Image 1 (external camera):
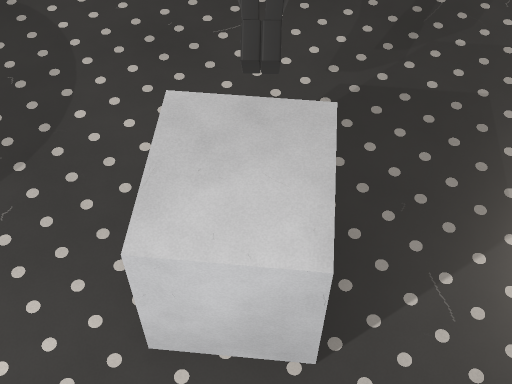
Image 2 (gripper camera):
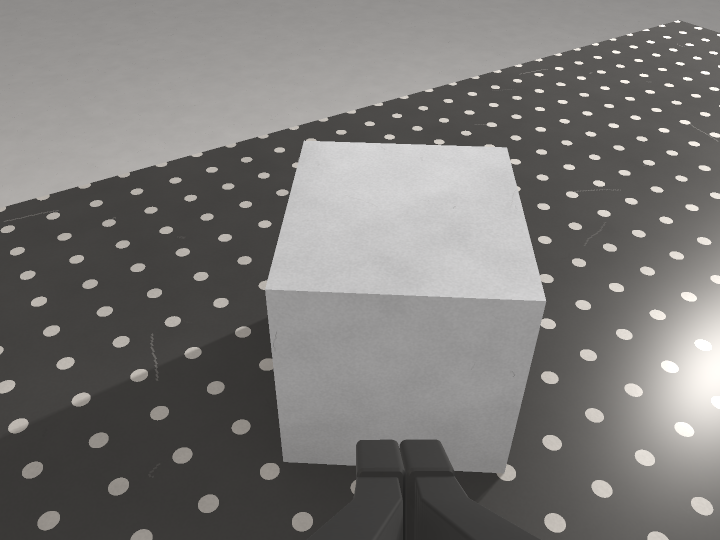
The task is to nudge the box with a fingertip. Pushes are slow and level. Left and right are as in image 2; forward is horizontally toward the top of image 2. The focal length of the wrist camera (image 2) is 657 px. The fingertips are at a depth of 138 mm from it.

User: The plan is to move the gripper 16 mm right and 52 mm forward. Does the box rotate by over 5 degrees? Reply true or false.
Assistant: true

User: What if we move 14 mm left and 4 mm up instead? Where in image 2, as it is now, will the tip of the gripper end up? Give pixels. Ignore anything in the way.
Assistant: [330, 485]

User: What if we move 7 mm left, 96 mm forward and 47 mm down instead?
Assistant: [361, 337]
